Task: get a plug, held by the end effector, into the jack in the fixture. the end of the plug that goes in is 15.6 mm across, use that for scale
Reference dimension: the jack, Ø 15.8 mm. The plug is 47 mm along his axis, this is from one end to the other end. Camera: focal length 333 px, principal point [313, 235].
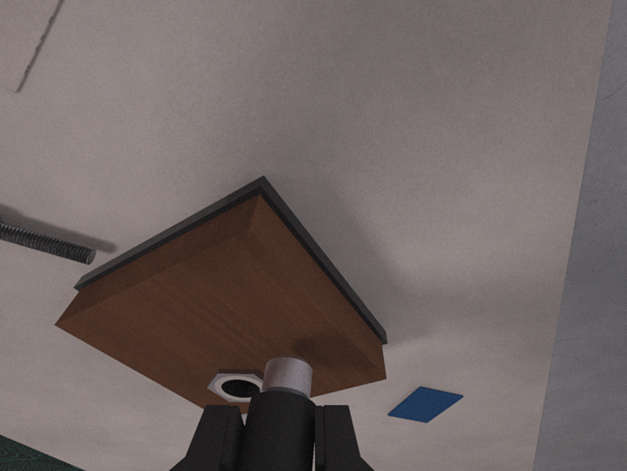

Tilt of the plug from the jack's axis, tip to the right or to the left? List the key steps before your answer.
Tip at [290, 362]
20 mm back along its center line: [280, 426]
If it were straight, that would be at [284, 425]
The difference has a component of 3.4 px to the left
At about 3.39 px/mm, that's 3.4 / 3.39 = 1.0 mm
Its tail end leans asin(1.0 / 20) = 3° that way, so its tip points to the right
Answer: Right
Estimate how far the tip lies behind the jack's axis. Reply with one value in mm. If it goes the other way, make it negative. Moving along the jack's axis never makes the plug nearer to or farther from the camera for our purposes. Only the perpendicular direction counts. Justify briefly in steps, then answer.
Tip at [290, 362], jack at [240, 388]
Gap along the axis ≈ 3.8 mm
Pushed straight in, it lands at [291, 352]
Its miss has a component of 42.2 px toward the viewer
Scale that way ≈ 1.33 px/mm
Offset = 42.2 / 1.33 = 31.7 mm
Answer: -31.7
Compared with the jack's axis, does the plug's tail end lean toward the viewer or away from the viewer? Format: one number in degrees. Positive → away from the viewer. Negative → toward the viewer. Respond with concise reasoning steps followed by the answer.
If it were straight, the plug would be seen about 61° from end-on
It's seen about 64° from end-on
Its tail end leans 64 - 61 = 3° away from the viewer, so its tip points toward the viewer
Answer: 3
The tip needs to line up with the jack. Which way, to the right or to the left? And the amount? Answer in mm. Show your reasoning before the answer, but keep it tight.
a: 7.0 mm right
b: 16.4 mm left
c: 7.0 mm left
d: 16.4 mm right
Tip at [290, 362], jack at [240, 388]
Gap along the axis ≈ 3.8 mm
Pushed straight in, it lands at [291, 352]
Its miss has a component of 43.9 px to the right
Scale that way ≈ 2.67 px/mm
Offset = 43.9 / 2.67 = 16.4 mm
Answer: b
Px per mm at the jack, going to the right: 2.5
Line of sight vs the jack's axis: 65°
